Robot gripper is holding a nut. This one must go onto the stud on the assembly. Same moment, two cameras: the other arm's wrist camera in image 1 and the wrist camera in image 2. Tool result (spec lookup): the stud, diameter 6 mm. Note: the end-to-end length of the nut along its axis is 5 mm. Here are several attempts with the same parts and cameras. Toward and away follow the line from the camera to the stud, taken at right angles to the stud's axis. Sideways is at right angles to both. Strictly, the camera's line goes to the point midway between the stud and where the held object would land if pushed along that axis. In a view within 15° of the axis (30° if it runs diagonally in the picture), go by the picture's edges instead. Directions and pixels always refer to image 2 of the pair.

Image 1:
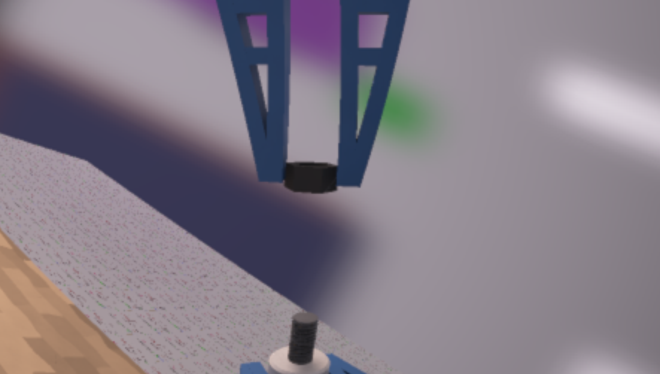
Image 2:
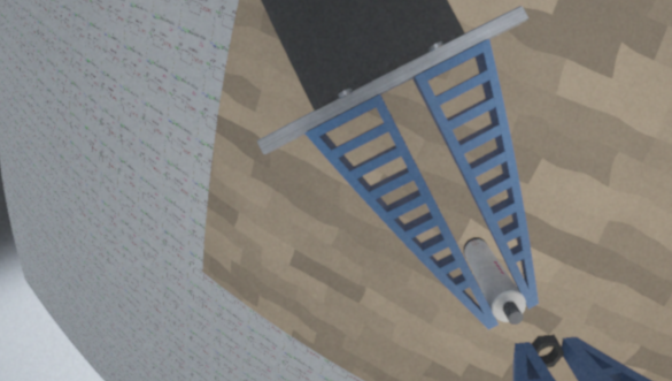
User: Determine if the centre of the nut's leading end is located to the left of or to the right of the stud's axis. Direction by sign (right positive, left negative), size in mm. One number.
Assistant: 3

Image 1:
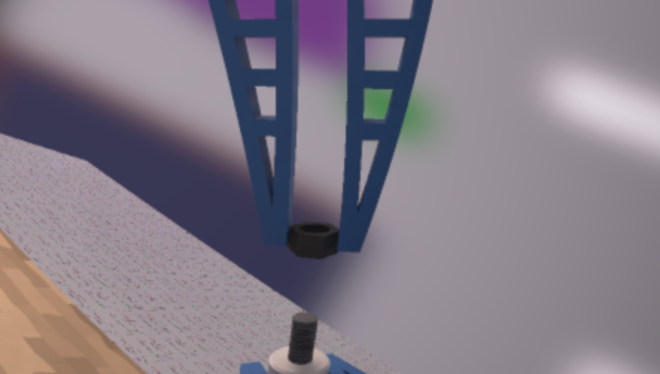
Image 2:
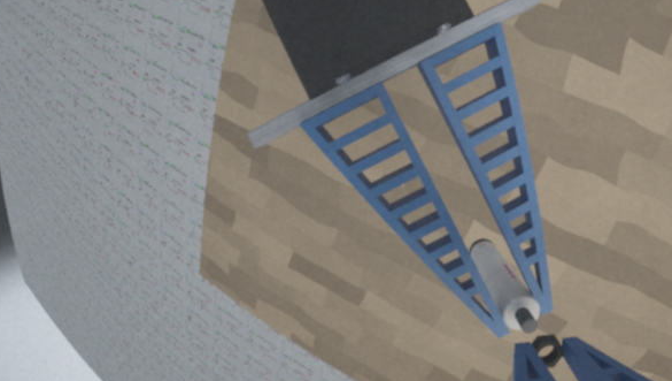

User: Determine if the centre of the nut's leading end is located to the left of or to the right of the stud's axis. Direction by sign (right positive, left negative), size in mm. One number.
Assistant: 0
